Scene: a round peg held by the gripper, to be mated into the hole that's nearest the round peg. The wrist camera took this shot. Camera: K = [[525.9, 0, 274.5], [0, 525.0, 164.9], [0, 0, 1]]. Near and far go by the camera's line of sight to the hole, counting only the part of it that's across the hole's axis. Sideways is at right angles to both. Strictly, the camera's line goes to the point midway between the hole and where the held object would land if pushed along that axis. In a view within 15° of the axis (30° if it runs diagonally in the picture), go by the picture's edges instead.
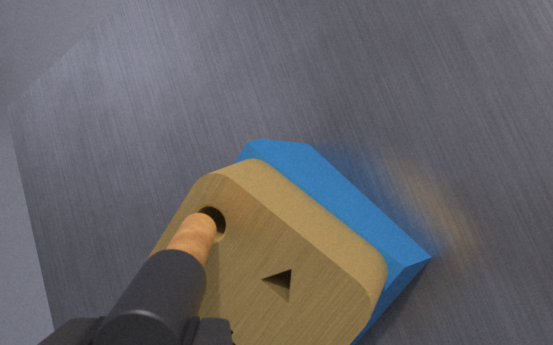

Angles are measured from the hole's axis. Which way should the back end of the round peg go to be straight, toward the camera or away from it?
Away from the camera, by 18°.
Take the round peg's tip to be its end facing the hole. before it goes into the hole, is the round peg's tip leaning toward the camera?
no
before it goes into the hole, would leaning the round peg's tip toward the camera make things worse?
no
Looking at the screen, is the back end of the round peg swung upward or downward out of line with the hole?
downward
